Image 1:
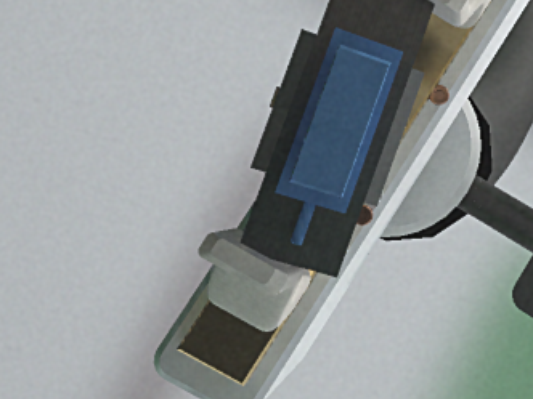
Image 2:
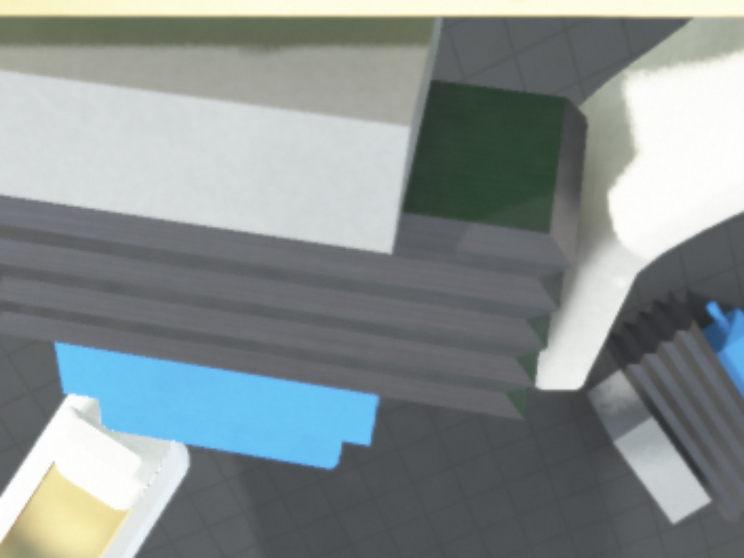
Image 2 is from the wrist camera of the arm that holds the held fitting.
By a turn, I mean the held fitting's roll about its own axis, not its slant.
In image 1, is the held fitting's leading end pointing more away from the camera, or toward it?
Toward
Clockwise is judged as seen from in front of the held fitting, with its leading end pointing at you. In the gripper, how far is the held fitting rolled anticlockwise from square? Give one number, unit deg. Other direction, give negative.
13
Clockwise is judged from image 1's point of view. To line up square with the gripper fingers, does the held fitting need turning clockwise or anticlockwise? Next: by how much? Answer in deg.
Clockwise, 13°
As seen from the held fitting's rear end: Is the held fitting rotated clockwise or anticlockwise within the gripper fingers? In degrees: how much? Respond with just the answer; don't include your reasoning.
Clockwise, 13°
